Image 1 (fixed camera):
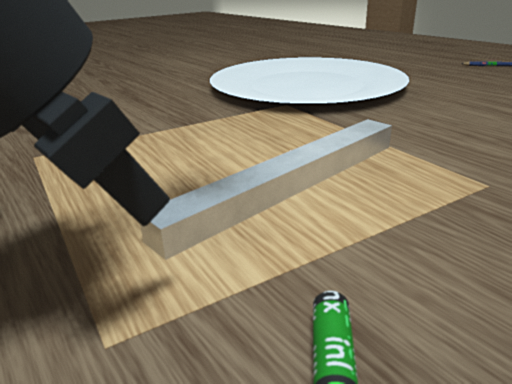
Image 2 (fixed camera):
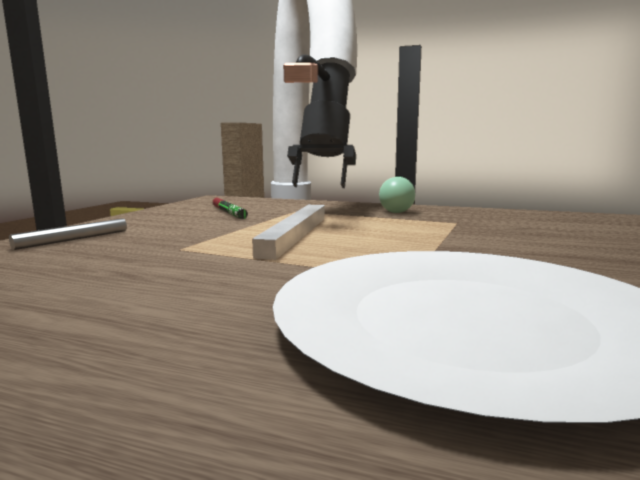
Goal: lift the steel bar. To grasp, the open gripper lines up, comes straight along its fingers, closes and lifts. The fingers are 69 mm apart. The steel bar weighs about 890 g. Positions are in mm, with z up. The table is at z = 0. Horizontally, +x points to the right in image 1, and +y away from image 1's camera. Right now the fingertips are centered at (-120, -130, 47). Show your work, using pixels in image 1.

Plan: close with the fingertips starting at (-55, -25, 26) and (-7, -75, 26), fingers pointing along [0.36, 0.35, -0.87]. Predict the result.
Open fingertips: (250, 144) and (324, 171)
Their height above the table: 26 mm
Way in: clear.
Between the pads: nothing. They close 2 mm short of it.
Answer: The fingers miss it, and close on air.
